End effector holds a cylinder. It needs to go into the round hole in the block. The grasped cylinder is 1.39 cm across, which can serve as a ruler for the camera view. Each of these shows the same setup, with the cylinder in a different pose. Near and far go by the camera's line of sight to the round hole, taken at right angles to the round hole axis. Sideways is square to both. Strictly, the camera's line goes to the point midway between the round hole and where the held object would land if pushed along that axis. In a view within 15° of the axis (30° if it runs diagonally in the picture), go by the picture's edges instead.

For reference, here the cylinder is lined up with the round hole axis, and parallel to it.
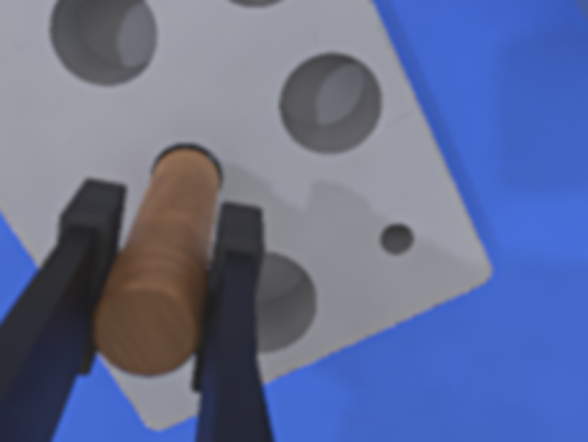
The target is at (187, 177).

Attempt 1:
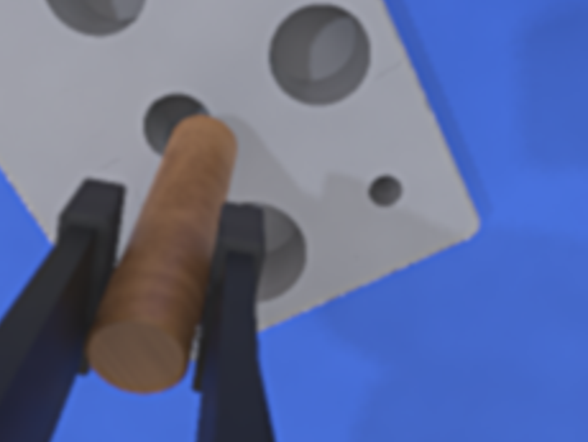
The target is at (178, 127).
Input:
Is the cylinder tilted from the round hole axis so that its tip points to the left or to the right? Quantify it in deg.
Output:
1° right

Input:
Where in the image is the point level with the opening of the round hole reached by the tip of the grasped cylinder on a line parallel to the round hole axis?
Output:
(207, 133)

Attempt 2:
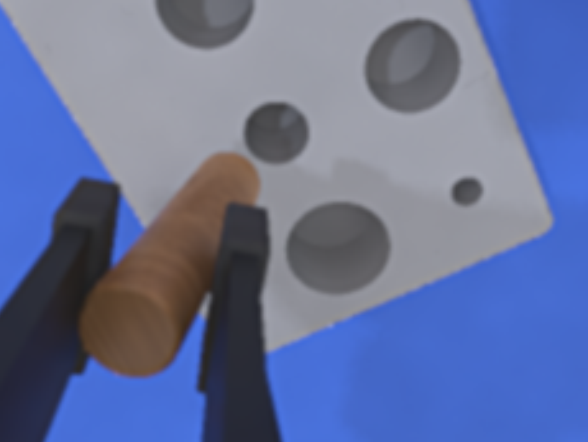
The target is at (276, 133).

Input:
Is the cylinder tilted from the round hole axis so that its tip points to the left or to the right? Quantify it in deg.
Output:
10° right

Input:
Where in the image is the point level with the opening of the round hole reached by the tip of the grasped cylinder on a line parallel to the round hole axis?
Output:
(231, 152)

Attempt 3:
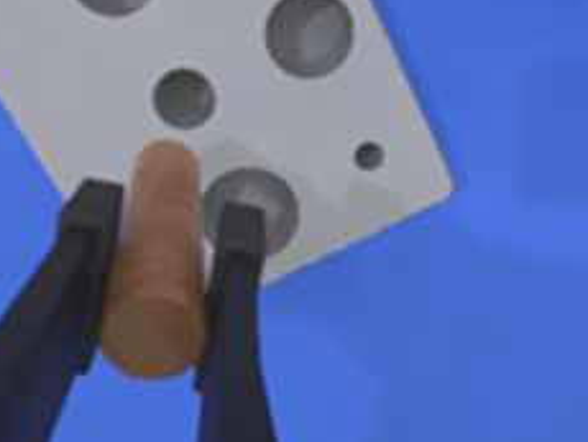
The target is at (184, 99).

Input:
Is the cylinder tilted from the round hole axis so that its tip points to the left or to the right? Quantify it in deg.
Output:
4° left

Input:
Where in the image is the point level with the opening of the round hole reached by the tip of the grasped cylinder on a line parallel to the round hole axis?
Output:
(179, 135)

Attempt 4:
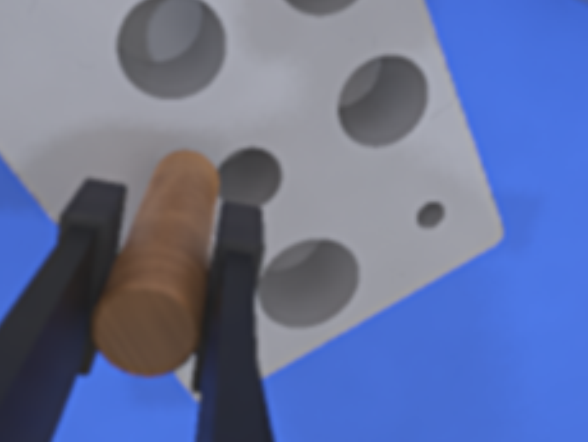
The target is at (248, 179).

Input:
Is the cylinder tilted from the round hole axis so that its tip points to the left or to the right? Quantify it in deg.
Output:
10° right

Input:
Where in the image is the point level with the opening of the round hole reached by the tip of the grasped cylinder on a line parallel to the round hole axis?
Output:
(184, 176)

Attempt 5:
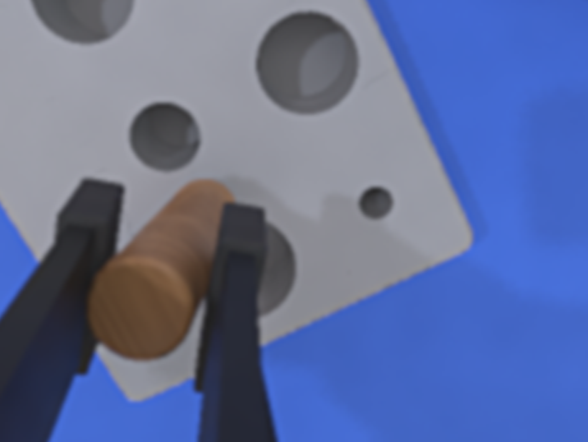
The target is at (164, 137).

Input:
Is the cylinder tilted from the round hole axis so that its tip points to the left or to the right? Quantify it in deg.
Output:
5° right

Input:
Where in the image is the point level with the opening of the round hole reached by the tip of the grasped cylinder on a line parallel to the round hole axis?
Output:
(207, 202)
